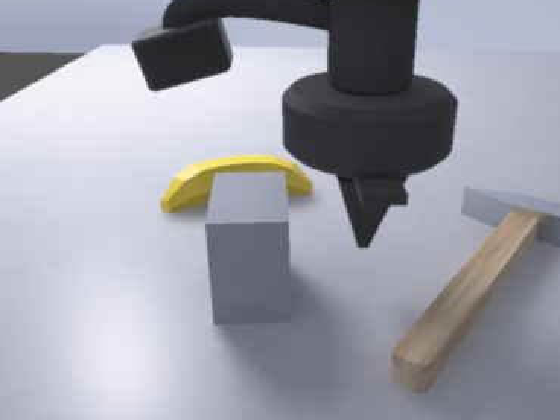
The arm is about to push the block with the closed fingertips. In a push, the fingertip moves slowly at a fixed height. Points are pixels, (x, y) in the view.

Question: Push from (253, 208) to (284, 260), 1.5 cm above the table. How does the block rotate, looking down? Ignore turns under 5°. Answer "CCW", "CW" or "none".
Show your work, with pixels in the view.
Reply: In the view, it goes mostly down.
The center of mass is at (250, 244). Projected to the push's height, it's at (251, 266).
The push's line passes right of the center of mass.
Pushing down, right of the center of mass, turns it clockwise.
Answer: CW
